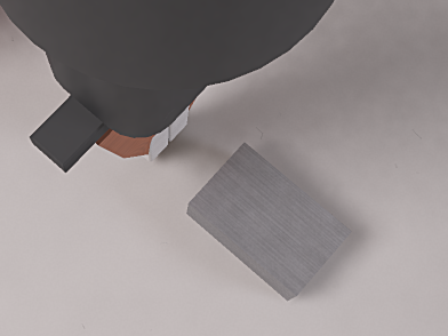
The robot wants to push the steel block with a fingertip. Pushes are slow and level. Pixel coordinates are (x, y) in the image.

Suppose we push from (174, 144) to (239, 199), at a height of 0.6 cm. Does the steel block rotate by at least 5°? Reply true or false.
false
